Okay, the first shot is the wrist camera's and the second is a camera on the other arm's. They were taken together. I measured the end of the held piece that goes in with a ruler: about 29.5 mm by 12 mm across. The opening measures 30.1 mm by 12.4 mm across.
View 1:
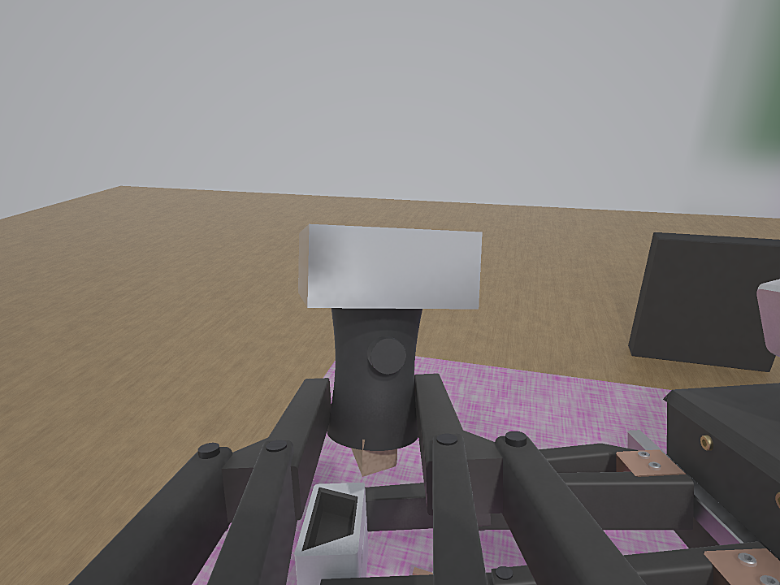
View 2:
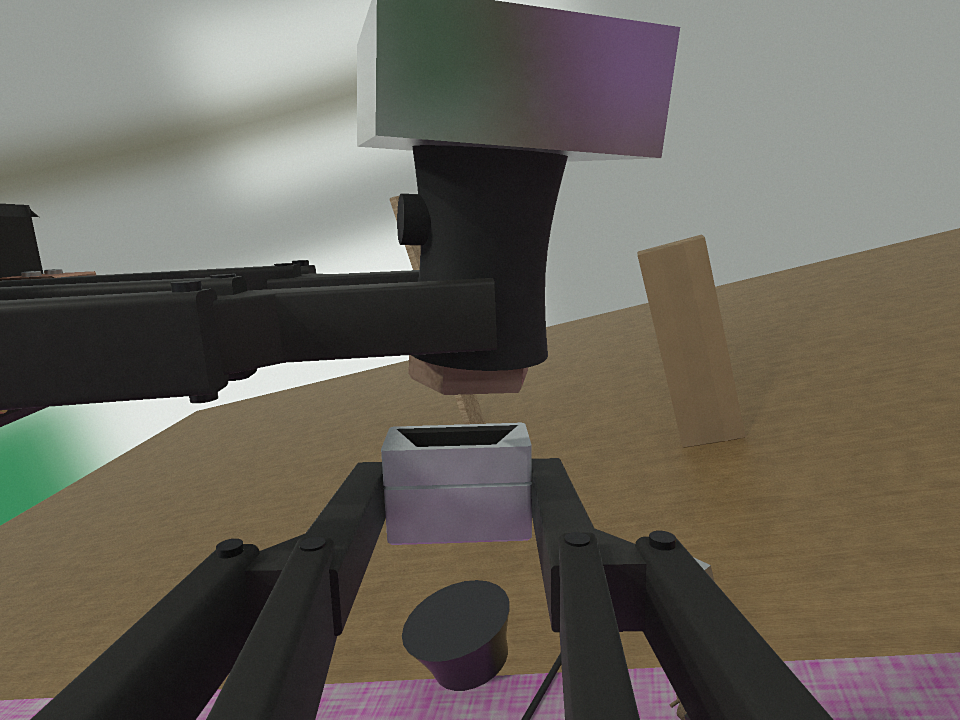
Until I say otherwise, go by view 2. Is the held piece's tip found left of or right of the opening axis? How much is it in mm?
Right, 5.0 mm

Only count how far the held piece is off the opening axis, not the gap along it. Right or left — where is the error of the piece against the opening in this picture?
Right
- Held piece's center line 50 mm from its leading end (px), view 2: x=490, y=157

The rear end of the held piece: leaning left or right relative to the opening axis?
Right

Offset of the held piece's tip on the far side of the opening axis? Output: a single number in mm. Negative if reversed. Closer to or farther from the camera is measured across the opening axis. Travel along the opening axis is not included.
-13.1

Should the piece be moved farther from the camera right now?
Yes
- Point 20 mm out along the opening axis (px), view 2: x=453, y=360
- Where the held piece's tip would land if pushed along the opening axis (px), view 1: x=374, y=503
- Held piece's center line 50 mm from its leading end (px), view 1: x=376, y=303
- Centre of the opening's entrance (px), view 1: x=333, y=514
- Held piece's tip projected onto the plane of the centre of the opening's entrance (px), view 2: x=477, y=453
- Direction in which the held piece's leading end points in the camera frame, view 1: [-0.03, 1.00, 0.07]

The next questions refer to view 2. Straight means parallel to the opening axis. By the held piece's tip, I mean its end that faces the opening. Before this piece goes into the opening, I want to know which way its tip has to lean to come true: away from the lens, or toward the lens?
Toward the lens

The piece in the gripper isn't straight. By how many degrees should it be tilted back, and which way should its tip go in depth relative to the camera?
4°, tip toward the camera
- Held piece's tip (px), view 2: x=475, y=385
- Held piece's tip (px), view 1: x=372, y=456

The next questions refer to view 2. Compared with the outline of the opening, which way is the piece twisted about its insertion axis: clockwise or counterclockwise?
It's twisted counterclockwise.

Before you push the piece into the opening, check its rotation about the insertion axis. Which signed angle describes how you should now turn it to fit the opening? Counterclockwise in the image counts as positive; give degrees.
-14°
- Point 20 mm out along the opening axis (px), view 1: x=329, y=456
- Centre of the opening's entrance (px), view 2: x=456, y=435

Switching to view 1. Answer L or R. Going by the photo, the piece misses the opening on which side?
R
